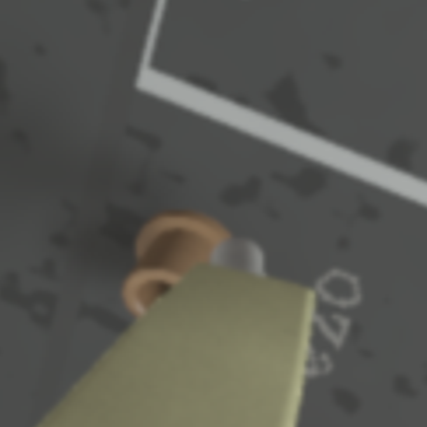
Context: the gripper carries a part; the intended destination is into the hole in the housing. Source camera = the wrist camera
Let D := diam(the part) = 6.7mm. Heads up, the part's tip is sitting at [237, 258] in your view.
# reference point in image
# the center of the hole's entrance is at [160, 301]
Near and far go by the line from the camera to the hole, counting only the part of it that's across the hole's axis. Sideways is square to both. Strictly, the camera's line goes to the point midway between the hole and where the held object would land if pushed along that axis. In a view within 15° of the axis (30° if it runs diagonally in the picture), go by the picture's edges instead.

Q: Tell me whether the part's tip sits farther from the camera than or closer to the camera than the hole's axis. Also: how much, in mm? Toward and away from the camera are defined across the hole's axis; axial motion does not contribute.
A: 17.0 mm closer
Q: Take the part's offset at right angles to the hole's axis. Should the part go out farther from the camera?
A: Yes
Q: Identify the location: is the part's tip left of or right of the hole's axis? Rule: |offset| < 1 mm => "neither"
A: right
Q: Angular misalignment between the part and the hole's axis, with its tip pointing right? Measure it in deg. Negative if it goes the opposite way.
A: -7
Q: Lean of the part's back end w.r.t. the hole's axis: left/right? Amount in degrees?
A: 7° right
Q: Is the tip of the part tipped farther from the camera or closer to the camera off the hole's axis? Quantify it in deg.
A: 22° farther
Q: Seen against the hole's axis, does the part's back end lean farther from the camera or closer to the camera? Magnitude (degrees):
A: 22° closer
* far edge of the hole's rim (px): [151, 316]
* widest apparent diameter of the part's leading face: 37 px
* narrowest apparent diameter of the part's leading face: 33 px
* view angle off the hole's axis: 41°
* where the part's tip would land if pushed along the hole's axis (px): [247, 239]
